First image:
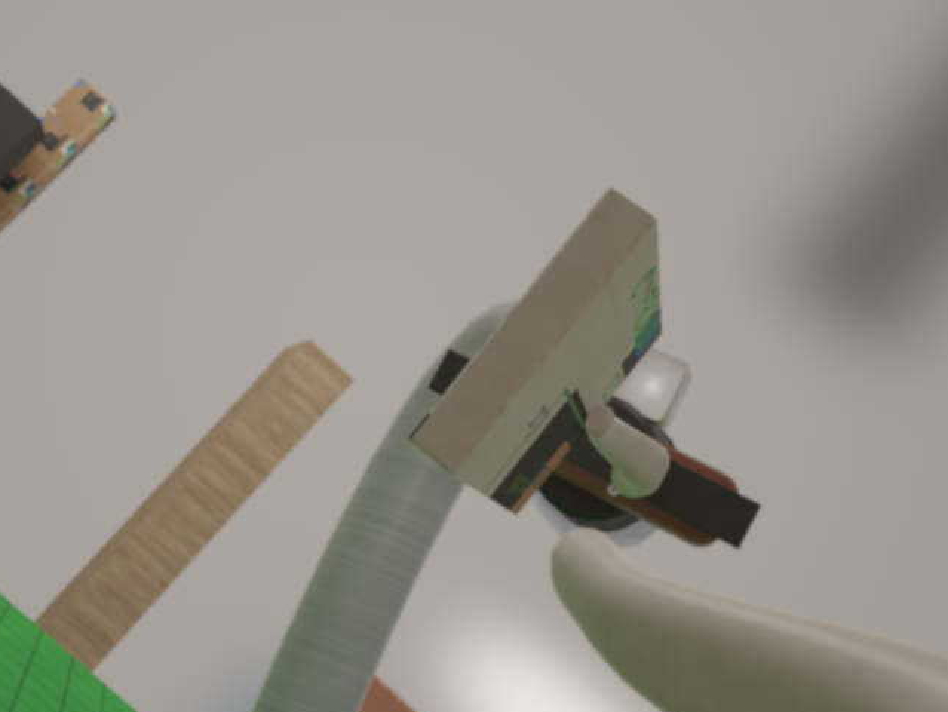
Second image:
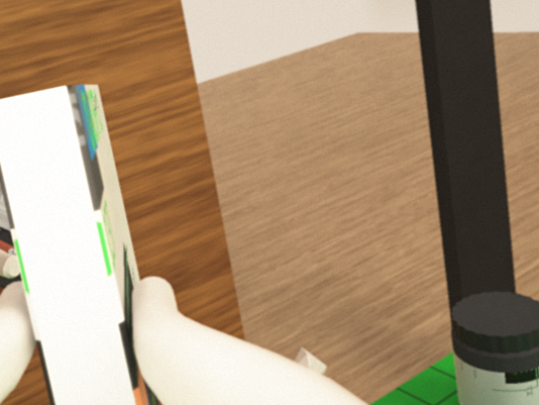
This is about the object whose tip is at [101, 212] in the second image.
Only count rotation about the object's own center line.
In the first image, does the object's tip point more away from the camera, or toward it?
toward
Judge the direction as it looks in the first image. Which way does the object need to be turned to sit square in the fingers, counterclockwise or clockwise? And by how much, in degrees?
11° counterclockwise
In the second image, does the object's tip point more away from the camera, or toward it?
away
